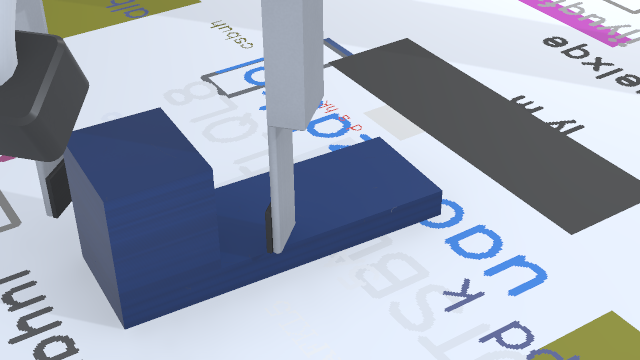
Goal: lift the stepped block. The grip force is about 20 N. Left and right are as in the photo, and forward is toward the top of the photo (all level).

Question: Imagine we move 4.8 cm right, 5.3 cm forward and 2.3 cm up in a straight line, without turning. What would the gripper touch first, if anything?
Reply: Nothing
